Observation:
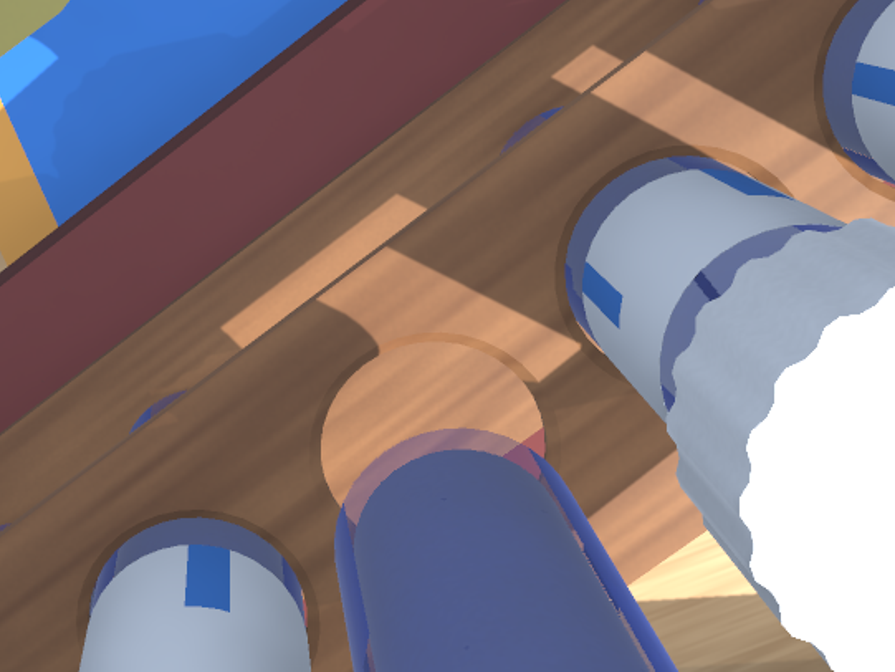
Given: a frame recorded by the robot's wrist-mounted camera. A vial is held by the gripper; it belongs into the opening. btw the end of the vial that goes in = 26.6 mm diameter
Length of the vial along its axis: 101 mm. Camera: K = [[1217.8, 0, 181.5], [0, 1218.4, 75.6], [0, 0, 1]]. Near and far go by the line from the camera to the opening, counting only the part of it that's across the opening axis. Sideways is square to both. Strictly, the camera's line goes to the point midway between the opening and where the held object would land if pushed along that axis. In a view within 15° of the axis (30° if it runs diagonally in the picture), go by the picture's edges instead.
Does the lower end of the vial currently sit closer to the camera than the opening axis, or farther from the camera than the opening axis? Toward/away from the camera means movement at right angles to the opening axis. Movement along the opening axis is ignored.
Farther

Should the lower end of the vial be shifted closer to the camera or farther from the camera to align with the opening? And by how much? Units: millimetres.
Closer, 2.5 mm

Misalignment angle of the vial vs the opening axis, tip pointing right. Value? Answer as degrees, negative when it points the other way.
0

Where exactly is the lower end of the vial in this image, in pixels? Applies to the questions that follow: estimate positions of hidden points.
(456, 541)

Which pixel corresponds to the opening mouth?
(434, 453)

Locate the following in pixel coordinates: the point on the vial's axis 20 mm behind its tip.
(497, 651)

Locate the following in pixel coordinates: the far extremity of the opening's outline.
(472, 553)

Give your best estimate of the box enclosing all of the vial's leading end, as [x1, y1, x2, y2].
[345, 436, 568, 644]

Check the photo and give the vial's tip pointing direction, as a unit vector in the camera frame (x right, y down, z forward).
[0.04, -0.13, 0.99]

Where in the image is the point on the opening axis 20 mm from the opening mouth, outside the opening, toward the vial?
(466, 536)

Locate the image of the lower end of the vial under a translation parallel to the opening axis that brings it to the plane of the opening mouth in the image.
(432, 475)

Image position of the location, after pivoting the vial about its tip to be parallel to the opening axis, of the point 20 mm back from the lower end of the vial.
(497, 651)
